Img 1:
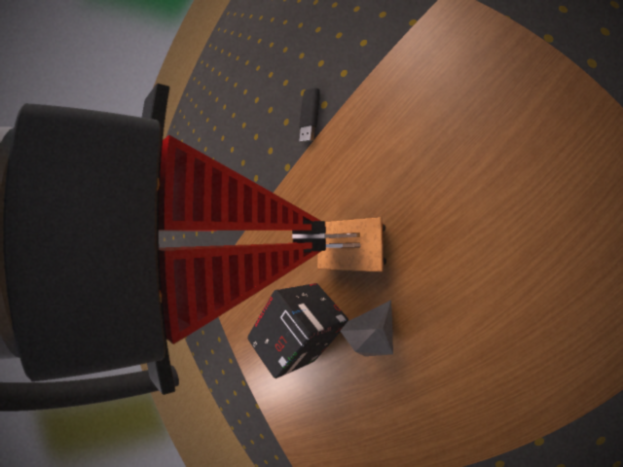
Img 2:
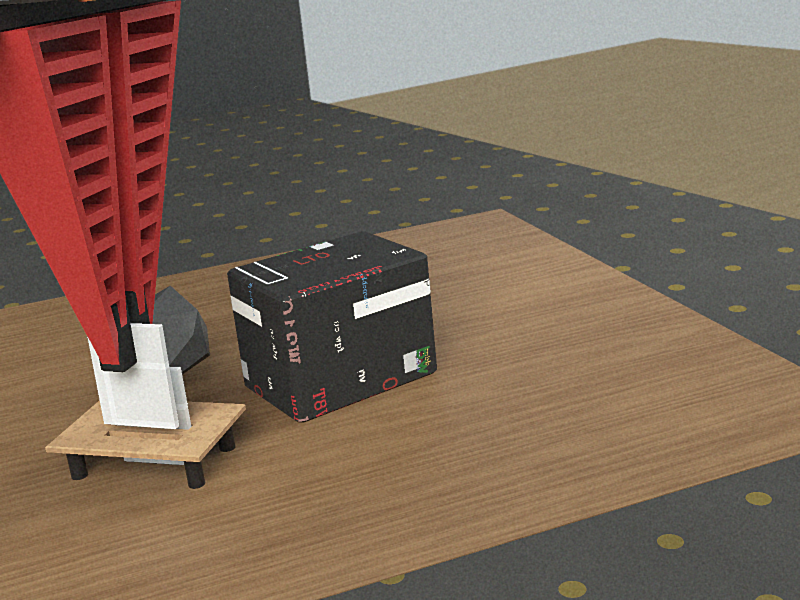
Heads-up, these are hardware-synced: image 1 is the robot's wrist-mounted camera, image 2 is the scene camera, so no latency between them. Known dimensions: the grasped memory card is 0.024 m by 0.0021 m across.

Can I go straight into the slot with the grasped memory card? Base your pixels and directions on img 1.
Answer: Yes. It's lined up and straight, so push it straight in.
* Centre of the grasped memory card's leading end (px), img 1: (340, 235)
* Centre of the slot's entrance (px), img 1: (343, 235)
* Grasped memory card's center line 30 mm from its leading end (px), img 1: (309, 236)
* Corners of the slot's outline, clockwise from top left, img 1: (328, 233), (360, 232), (360, 237), (328, 238)
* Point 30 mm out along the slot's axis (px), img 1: (313, 234)
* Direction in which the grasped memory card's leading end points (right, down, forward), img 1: [0.66, -0.01, 0.75]
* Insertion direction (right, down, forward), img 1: [0.66, 0.02, 0.75]
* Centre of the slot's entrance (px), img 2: (143, 435)
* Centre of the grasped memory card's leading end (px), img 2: (141, 425)
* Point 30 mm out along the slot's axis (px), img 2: (124, 342)
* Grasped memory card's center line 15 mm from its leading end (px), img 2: (133, 378)
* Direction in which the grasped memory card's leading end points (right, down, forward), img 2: [0.08, 0.94, 0.33]
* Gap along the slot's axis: 0.0033 m
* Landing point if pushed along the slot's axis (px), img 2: (143, 435)
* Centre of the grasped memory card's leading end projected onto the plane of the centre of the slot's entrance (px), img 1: (343, 235)
